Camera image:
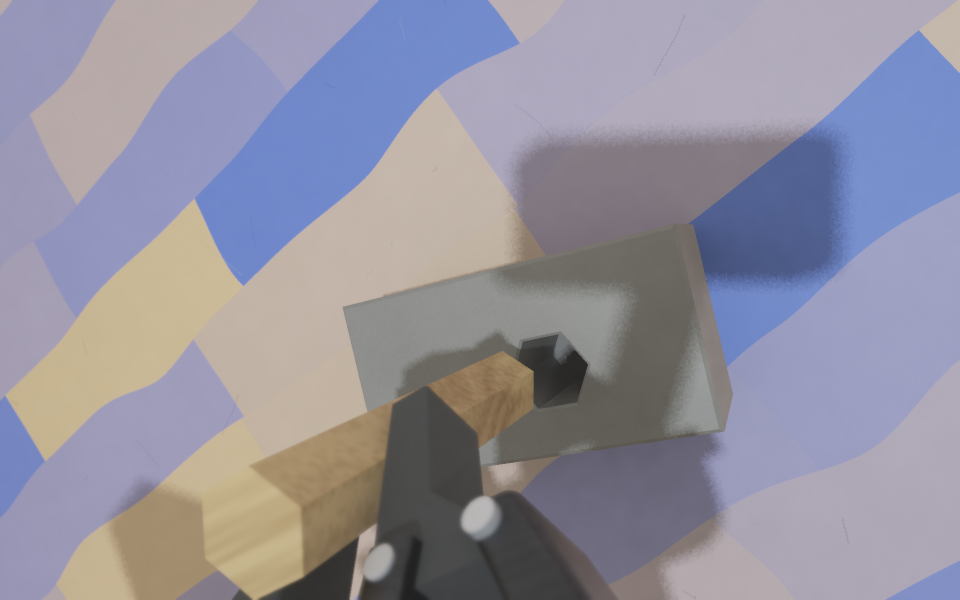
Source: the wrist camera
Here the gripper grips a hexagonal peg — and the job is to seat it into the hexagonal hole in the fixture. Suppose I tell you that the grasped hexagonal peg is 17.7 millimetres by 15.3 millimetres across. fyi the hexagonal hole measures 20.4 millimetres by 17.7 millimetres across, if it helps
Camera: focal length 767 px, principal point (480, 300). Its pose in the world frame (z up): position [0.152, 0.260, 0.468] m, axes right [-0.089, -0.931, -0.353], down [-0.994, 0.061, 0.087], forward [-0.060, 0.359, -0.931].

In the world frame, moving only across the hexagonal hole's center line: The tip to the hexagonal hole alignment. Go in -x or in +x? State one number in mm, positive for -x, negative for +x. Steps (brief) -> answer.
Move right ≈ 7.4 mm, along [-0.09, -1.00, 0.00]
Move down in the image ≈ -1.7 mm, along [-1.00, 0.09, 0.00]
x: 7.4 × -0.09 + -1.7 × -1.0 = 1.0 mm
Answer: -1.0
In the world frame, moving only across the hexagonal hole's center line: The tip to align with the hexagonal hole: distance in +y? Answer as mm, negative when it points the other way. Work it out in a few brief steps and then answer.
Move right ≈ 7.4 mm, along [-0.09, -1.00, 0.00]
Move down in the image ≈ -1.7 mm, along [-1.00, 0.09, 0.00]
y: 7.4 × -1.0 + -1.7 × 0.09 = -7.6 mm
Answer: -7.6
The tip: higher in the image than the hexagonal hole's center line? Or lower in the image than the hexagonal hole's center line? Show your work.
Tip at (502, 387), hexagonal hole at (548, 372)
Gap along the axis ≈ 14.1 mm
Pushed straight in, it lands at (520, 377)
Its miss has a component of 6.7 px down in the image
Scale that way ≈ 3.89 px/mm
Offset = 6.7 / 3.89 = 1.7 mm
Answer: lower
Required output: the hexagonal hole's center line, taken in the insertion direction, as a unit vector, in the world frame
[0.00, 0.00, -1.00]
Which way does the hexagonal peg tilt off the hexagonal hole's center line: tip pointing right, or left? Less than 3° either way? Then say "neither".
neither
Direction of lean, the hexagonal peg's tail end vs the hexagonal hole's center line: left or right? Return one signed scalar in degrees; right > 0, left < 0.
-1
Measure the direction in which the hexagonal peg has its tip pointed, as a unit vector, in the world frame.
[0.01, -0.02, -1.00]
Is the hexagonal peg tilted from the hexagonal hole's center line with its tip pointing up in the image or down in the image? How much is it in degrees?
up, 1°
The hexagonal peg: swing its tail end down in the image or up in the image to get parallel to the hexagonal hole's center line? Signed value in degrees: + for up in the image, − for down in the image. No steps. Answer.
+1
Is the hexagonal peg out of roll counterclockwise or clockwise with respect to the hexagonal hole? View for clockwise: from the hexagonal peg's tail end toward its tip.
counterclockwise
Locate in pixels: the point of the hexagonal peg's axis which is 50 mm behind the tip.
(405, 444)
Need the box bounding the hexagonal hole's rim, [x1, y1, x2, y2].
[512, 335, 586, 408]
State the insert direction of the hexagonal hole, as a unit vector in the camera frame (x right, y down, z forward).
[0.35, -0.09, 0.93]
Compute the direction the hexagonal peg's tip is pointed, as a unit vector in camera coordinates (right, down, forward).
[0.37, -0.10, 0.92]
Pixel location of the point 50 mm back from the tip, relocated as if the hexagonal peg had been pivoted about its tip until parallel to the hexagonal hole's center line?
(411, 442)
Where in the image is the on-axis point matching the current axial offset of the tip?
(532, 382)
